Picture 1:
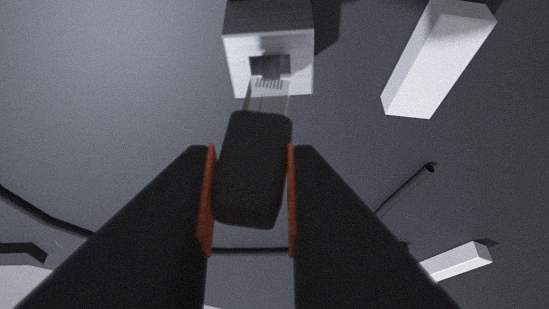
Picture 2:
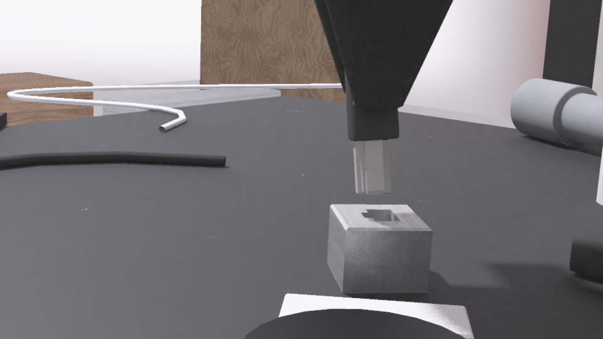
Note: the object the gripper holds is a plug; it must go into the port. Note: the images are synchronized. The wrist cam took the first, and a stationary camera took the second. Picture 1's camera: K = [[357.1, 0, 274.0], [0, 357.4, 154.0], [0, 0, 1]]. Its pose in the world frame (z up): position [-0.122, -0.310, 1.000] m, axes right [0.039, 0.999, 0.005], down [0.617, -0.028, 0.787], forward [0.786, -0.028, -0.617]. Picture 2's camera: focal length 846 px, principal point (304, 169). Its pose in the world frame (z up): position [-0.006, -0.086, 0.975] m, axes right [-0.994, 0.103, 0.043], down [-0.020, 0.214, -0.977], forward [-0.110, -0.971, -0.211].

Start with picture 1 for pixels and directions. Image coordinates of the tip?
(270, 85)
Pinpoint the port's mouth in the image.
(270, 65)
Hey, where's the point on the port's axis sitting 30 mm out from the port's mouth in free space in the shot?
(269, 141)
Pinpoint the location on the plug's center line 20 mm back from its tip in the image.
(258, 141)
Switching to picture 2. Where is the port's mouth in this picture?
(383, 215)
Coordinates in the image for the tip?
(376, 192)
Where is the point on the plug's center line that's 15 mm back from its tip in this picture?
(373, 139)
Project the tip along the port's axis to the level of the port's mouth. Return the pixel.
(374, 215)
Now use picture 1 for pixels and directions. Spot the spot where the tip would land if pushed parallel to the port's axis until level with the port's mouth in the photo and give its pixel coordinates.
(270, 71)
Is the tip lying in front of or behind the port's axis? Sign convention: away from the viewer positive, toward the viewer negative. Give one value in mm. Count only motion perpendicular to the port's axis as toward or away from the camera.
2
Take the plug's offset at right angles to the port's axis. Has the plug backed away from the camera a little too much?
Yes
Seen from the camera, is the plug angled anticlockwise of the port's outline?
No
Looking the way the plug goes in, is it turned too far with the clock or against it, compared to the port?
With it
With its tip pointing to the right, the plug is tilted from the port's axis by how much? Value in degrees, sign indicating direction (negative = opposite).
8.7
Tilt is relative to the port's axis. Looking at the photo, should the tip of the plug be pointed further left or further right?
It should be pointed further left.
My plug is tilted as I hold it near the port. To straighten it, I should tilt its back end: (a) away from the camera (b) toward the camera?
b
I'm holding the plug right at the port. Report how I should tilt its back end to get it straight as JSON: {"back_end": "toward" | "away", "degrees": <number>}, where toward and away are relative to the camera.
{"back_end": "toward", "degrees": 5.5}
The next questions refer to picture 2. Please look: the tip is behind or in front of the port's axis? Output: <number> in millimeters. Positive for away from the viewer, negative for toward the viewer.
-1
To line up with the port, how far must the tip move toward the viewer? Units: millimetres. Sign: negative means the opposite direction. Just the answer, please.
-1
